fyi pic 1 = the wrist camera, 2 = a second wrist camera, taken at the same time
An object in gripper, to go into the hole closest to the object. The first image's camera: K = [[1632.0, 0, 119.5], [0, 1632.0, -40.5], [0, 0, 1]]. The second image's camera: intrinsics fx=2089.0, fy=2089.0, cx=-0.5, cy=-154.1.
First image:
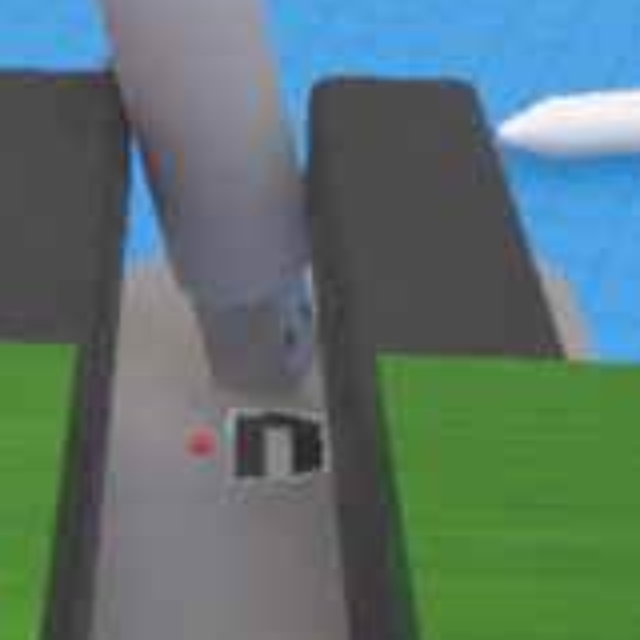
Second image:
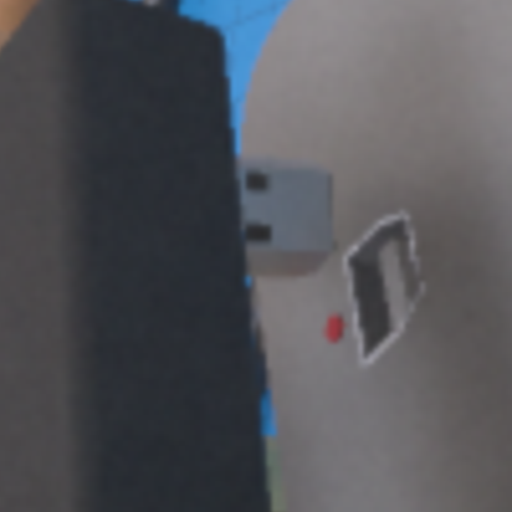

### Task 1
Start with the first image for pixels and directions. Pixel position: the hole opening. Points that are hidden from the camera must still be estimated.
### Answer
(278, 445)

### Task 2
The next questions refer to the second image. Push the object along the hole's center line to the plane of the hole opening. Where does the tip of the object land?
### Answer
(372, 230)

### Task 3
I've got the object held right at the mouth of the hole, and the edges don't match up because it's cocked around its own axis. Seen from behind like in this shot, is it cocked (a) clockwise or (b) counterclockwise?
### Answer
a

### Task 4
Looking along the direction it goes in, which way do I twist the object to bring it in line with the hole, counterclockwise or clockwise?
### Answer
Twist it 26° counterclockwise.

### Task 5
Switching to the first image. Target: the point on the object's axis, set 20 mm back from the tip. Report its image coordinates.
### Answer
(226, 185)

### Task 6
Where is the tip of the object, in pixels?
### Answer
(272, 367)

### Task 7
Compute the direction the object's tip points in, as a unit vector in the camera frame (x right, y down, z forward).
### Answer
[0.23, 0.86, 0.45]

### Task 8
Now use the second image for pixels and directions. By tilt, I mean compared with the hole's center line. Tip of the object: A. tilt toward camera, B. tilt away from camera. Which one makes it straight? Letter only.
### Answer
B

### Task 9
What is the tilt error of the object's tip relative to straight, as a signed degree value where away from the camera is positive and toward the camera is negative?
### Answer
-5°

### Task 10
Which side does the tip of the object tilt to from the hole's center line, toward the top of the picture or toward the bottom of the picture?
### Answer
Up

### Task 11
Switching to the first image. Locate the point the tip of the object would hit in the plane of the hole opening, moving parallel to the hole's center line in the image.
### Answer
(273, 411)

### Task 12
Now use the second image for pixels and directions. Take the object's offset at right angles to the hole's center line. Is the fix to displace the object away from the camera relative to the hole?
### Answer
No

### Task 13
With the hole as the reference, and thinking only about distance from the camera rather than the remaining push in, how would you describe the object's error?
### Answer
Further from the camera than the target

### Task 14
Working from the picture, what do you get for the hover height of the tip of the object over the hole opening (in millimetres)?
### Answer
4.8

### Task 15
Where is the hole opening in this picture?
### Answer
(384, 281)

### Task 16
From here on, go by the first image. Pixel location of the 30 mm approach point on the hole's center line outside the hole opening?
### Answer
(268, 143)

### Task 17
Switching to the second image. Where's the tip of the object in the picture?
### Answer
(313, 217)

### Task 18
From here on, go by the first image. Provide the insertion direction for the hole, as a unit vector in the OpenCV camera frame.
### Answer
[0.07, 0.91, 0.40]

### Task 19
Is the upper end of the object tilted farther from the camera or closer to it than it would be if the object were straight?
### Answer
closer

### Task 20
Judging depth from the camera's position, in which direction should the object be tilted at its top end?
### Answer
Away from the camera's position
